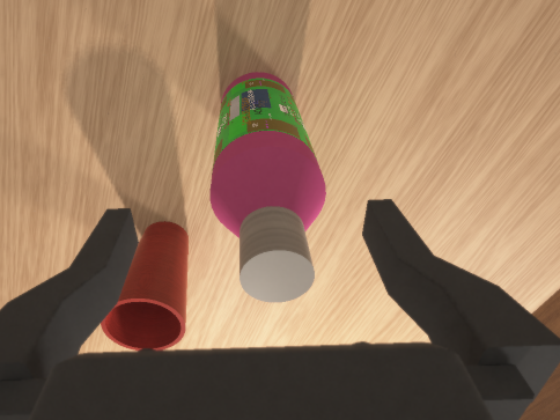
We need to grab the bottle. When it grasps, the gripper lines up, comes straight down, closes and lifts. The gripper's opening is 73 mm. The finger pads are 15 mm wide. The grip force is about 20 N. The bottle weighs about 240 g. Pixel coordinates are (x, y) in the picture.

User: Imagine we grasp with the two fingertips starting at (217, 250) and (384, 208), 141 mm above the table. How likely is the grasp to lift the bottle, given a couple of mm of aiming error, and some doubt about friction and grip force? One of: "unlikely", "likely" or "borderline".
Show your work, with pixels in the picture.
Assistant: Way in: clear.
The fingers overlap it by 23 mm from their tips.
Width at the pads: 29 mm
Once gripped, the pads press on it head-on.
Weight: about 240 g
Center of mass: (262, 150), 1 mm horizontally from the middle of where it's gripped
The pads can hold that.
Answer: likely
